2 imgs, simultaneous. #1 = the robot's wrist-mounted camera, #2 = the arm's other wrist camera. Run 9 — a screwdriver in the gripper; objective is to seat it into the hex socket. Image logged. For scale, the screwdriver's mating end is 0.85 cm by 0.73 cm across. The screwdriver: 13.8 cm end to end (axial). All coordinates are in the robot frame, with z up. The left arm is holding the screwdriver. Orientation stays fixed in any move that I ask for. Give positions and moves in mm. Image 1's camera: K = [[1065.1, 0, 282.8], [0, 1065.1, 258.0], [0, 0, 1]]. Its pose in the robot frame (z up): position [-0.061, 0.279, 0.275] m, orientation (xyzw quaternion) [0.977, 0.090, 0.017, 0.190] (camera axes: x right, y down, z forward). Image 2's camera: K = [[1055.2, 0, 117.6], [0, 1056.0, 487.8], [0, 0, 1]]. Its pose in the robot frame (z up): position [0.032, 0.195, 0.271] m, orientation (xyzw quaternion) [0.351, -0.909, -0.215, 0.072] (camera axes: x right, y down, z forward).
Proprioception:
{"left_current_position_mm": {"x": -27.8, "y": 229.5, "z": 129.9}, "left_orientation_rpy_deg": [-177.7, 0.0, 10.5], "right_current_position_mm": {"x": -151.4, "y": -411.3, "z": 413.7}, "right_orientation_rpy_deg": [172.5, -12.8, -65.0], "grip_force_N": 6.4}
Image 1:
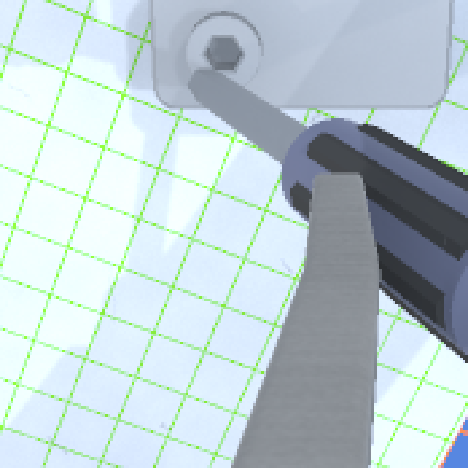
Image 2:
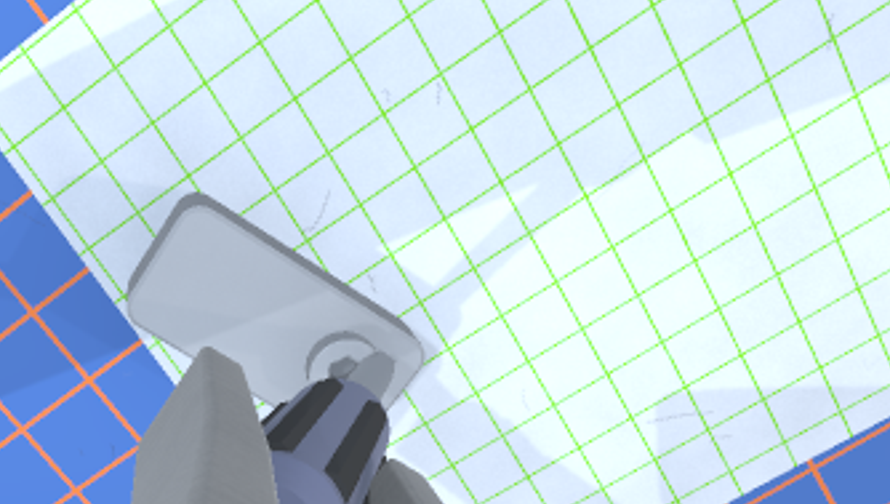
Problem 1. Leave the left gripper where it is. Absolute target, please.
{"x": -27.8, "y": 229.5, "z": 129.9}
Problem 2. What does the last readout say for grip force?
6.4 N
